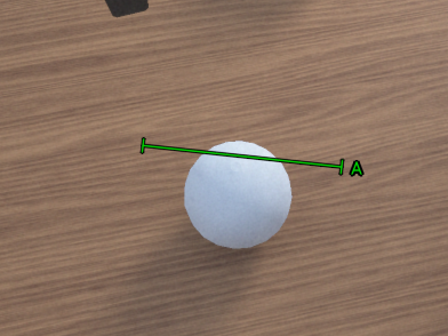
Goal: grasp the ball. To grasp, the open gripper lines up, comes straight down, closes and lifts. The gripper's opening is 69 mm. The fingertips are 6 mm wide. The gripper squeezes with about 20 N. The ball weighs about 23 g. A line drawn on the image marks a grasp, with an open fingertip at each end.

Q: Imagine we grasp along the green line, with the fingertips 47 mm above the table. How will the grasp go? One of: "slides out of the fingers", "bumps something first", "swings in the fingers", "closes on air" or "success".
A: closes on air
